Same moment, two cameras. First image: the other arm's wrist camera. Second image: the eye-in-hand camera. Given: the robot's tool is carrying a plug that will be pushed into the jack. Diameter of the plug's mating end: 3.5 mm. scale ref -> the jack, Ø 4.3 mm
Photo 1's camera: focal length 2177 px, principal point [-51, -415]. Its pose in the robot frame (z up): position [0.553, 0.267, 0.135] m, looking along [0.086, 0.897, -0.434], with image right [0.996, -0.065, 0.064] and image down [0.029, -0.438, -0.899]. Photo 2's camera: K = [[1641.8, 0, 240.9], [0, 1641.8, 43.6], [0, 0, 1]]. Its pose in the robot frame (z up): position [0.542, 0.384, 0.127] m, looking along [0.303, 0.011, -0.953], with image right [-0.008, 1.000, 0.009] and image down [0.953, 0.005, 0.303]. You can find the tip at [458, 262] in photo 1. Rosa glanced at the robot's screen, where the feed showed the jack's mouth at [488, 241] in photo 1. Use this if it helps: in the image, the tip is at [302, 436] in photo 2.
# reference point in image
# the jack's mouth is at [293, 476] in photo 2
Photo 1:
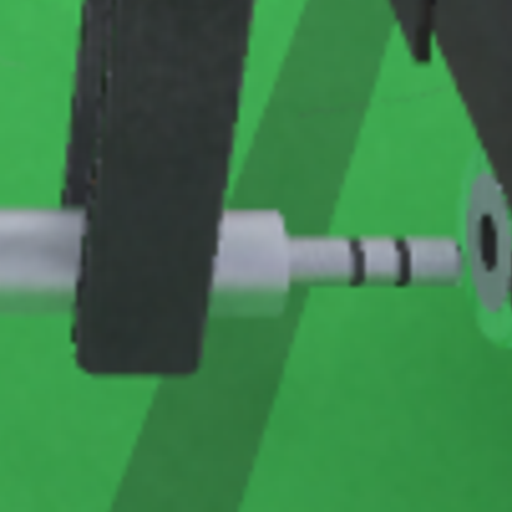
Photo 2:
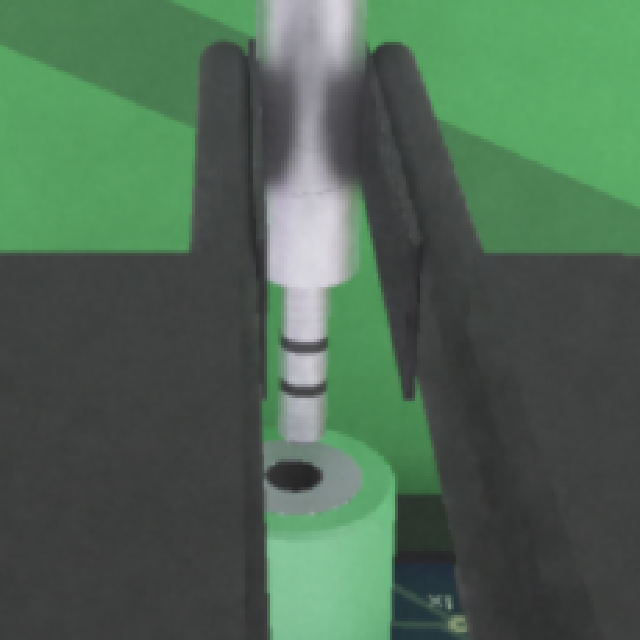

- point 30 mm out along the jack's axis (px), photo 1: [91, 240]
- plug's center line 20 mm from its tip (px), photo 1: [197, 261]
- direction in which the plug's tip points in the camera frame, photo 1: [1.00, 0.03, 0.09]
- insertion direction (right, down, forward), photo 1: [1.00, 0.03, 0.09]
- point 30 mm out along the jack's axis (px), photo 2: [302, 87]
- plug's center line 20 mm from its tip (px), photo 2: [307, 186]
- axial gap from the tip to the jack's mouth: 1.7 mm
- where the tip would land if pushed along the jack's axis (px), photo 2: [301, 456]
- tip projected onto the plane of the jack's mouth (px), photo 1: [480, 262]
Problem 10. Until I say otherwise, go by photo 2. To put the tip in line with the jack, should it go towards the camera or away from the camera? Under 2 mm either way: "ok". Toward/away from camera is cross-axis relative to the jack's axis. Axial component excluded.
towards
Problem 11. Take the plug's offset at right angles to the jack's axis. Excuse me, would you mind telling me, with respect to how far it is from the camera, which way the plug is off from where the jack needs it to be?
Too far from the camera
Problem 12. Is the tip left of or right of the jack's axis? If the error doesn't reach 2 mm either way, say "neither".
neither
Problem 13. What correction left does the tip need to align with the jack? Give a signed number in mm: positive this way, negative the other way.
0.5
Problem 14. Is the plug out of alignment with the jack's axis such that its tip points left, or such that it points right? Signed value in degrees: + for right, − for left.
0
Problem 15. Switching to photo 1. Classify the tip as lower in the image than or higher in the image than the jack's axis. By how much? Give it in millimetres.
1.5 mm lower
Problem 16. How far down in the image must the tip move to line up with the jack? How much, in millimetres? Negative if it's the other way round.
-1.5
